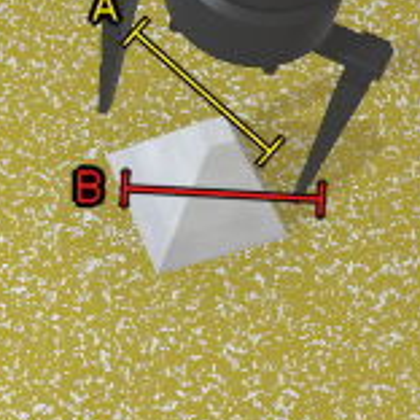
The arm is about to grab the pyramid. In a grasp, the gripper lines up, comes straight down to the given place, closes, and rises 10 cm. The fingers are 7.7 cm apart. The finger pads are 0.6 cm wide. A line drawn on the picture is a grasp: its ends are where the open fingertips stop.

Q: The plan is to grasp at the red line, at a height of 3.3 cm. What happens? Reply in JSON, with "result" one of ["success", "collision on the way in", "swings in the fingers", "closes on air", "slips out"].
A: {"result": "slips out"}
